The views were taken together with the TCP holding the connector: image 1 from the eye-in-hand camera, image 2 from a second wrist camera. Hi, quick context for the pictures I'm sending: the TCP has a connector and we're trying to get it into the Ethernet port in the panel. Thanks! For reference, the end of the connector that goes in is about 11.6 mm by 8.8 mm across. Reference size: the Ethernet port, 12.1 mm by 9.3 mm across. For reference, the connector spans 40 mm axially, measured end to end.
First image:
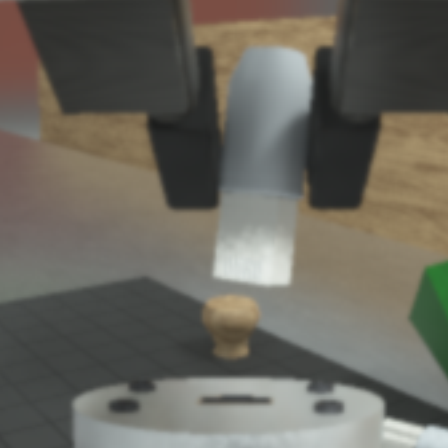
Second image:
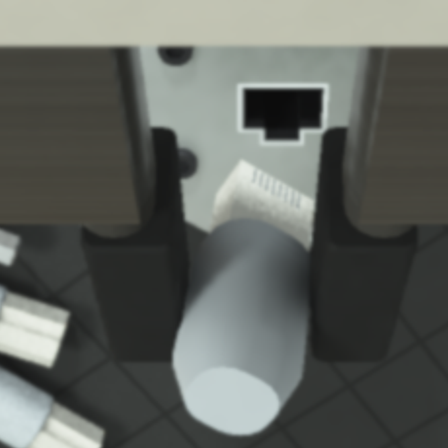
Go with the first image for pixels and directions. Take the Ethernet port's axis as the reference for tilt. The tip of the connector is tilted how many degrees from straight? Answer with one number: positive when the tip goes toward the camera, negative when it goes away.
-2.5°
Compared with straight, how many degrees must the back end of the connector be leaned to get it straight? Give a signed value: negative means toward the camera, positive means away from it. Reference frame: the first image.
+2.5°
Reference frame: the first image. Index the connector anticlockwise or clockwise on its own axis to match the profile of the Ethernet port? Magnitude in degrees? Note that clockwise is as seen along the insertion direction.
30.8° anticlockwise
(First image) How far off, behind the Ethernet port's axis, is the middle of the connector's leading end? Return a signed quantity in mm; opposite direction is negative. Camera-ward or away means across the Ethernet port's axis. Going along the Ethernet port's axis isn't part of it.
0.5
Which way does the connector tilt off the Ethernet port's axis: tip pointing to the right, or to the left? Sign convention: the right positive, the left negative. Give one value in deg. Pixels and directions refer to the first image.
-5.9
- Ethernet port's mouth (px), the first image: (235, 400)
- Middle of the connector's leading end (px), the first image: (251, 281)
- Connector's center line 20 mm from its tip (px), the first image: (263, 166)
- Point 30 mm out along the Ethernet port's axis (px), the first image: (235, 229)
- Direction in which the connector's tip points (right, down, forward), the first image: [-0.10, 0.99, -0.01]
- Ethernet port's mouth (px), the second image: (282, 108)
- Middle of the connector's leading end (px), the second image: (265, 196)
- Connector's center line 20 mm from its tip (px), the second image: (250, 287)
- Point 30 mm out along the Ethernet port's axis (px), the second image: (287, 234)
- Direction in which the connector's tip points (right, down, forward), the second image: [0.10, -0.68, 0.72]
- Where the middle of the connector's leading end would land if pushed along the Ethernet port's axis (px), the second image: (264, 112)
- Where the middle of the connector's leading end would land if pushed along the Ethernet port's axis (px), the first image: (251, 400)
